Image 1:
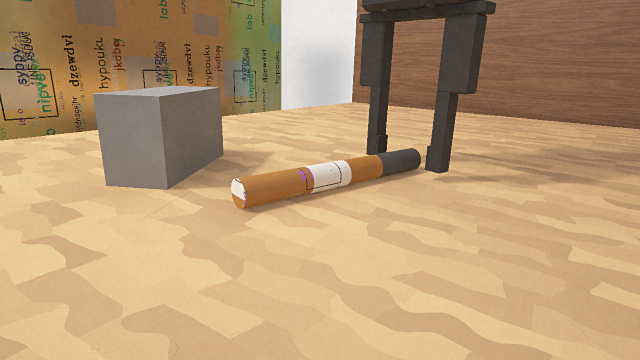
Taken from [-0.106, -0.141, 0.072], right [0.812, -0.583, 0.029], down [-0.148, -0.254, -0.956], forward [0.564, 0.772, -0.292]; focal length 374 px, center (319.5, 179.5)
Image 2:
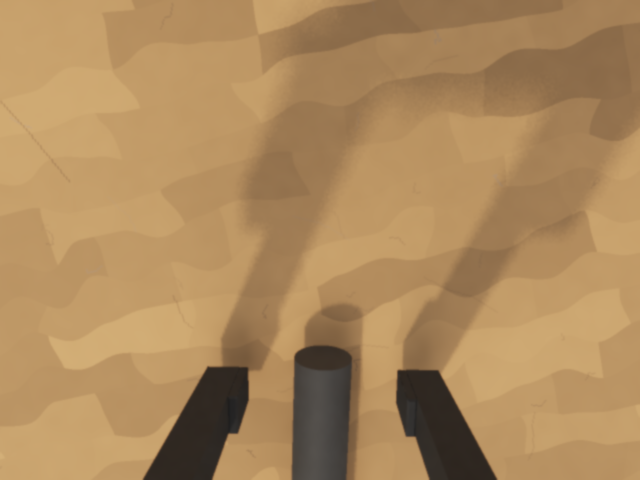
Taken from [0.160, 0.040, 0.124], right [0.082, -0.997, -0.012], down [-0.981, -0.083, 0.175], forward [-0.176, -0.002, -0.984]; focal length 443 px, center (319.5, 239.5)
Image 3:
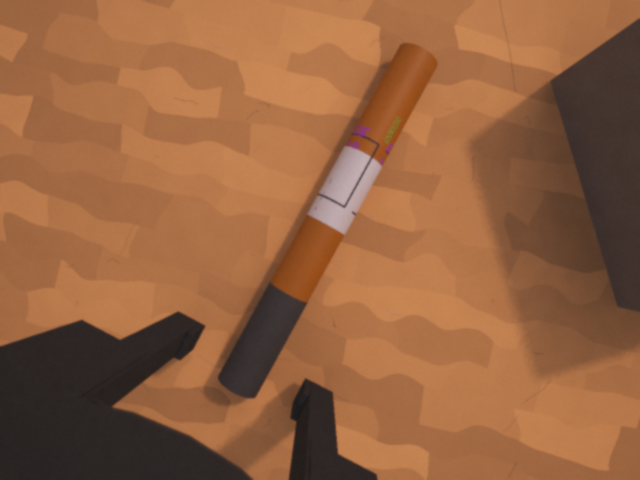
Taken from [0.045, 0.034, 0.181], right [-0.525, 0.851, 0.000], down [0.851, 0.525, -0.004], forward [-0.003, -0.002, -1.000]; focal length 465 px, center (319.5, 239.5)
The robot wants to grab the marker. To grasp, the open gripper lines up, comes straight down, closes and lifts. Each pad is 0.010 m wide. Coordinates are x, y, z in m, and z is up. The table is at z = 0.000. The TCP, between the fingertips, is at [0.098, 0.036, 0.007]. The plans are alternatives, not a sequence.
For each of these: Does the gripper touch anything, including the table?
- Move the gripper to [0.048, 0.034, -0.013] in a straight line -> Yes
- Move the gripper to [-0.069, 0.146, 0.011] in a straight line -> Yes
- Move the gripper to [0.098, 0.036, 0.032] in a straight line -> No
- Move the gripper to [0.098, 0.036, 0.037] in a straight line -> No
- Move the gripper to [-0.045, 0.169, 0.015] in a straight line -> Yes
